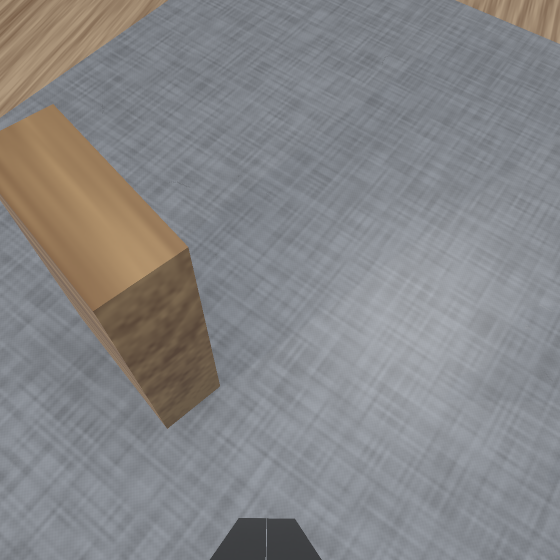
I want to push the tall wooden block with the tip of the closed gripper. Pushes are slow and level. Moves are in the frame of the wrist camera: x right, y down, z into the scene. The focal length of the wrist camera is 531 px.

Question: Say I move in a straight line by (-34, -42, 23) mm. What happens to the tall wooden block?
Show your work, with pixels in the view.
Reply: The push goes from (266, 525) to (153, 348).
In the view, it goes mostly up.
The center of mass is at (119, 292).
The push's line passes through the center of mass.
Pushing up, through the center of mass, slides it with almost no turn.
Answer: It slides along with almost no turn.

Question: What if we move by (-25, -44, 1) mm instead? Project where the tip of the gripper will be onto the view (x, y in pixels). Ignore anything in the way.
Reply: (169, 351)

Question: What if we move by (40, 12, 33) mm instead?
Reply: (397, 514)
